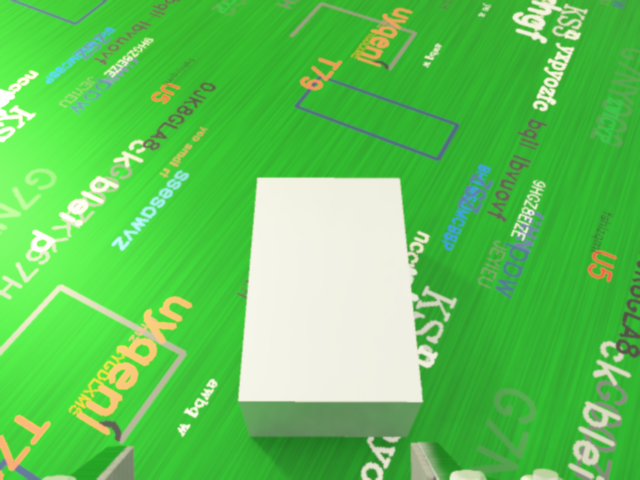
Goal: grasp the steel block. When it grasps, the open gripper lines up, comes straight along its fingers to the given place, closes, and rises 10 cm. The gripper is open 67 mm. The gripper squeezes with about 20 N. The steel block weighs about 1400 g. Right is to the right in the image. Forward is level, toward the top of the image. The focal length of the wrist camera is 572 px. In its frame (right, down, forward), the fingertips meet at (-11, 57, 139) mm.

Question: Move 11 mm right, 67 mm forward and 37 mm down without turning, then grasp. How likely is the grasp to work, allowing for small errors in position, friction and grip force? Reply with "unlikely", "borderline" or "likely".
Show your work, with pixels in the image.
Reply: Open fingertips: (227, 304) and (411, 302)
Their height above the table: 23 mm
Way in: clear.
The fingers overlap it by 21 mm from their tips.
Width at the pads: 56 mm
Once gripped, the pads press on it head-on.
Weight: about 1400 g
Center of mass: (328, 300)
The pads can hold that.
Answer: likely

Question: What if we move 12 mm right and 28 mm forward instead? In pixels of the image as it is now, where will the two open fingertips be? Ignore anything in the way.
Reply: (199, 367) and (446, 364)
